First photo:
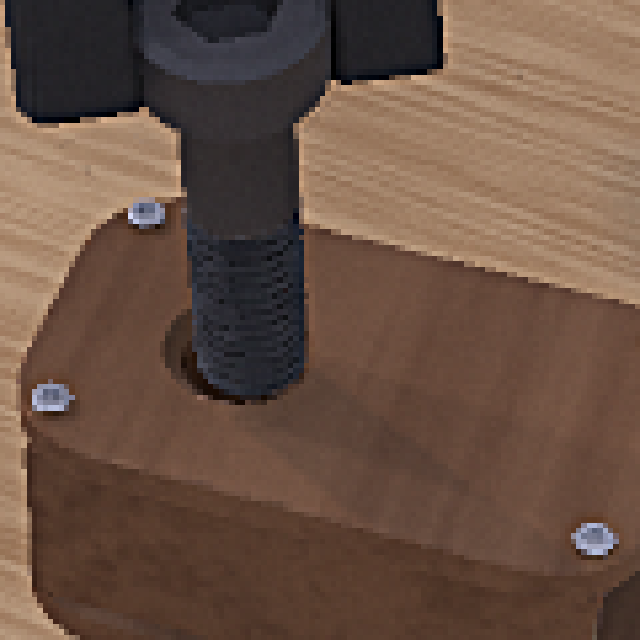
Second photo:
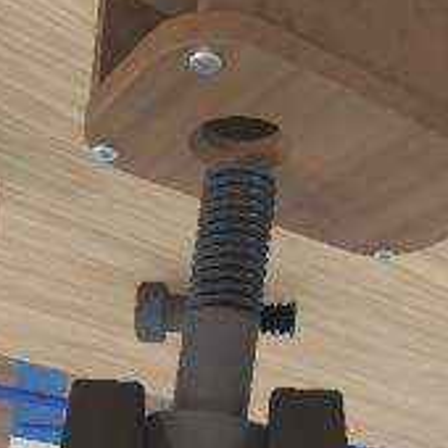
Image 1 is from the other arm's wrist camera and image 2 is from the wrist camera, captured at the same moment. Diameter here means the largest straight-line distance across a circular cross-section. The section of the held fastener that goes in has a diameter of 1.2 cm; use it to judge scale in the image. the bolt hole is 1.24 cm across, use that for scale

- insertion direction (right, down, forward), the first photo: [0.02, 0.60, 0.80]
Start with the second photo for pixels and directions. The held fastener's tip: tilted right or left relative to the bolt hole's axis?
right
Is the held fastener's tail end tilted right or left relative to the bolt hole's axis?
left
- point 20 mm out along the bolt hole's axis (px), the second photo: (233, 268)
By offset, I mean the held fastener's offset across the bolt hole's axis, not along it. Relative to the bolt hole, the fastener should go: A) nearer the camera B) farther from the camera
A
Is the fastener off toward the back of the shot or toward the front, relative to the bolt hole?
Toward the back
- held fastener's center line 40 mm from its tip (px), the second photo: (208, 423)
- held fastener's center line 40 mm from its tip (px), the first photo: (233, 76)
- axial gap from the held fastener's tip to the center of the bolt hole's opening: 3.2 mm
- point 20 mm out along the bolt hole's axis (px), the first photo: (241, 214)
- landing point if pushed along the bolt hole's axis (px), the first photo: (252, 378)
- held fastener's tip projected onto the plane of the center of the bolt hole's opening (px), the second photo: (242, 160)
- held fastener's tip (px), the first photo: (252, 358)
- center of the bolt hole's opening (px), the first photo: (238, 349)
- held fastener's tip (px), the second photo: (241, 179)
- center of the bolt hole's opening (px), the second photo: (240, 145)
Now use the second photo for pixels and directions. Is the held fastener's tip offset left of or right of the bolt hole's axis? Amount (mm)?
right, 0.4 mm
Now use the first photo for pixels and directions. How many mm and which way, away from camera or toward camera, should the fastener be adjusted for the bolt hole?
4.2 mm away from the camera.
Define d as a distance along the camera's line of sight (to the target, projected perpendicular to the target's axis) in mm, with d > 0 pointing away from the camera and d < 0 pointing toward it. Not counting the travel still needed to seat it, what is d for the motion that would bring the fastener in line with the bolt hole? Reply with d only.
4.2
